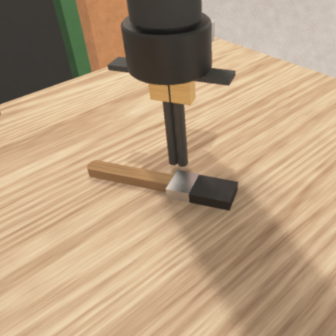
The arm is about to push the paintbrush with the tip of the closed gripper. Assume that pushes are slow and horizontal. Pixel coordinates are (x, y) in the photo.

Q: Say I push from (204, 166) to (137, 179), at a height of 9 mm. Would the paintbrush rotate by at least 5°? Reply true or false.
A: true
